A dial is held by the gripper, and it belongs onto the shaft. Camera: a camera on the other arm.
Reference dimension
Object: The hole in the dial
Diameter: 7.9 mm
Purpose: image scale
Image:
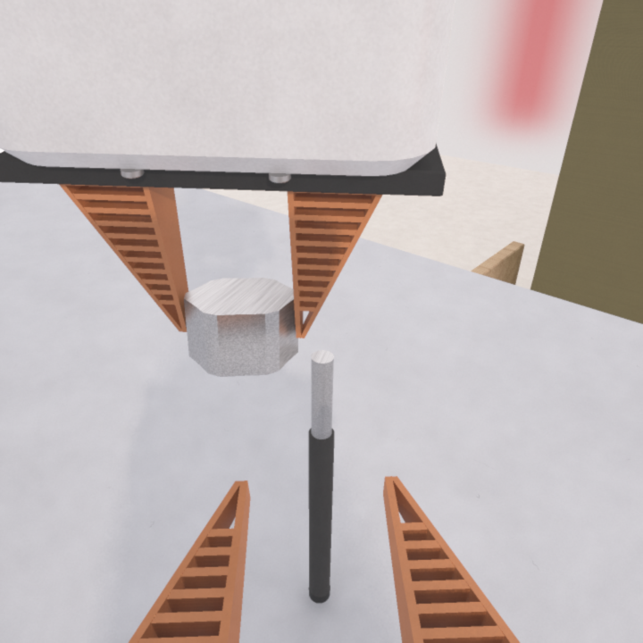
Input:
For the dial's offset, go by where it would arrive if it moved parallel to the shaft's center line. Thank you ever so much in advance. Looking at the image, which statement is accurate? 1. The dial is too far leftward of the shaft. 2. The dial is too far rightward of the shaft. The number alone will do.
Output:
1

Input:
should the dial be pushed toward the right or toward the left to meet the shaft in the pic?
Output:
toward the right

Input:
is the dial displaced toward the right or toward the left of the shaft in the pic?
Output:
toward the left

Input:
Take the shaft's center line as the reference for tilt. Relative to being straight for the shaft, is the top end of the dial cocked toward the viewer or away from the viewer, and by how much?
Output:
Away from the viewer, 7.3°

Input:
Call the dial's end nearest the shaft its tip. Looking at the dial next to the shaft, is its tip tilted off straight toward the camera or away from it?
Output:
Its tip is tilted off toward the camera.

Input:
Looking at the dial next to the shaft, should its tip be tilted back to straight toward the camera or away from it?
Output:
Its tip should be tilted back away from the camera.
